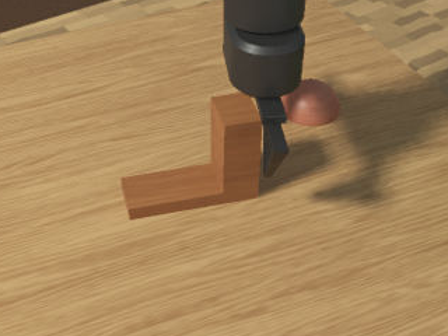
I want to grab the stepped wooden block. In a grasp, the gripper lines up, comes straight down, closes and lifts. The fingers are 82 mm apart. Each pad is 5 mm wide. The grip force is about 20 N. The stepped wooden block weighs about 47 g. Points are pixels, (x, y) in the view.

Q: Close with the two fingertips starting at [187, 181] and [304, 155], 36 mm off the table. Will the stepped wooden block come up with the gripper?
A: No.
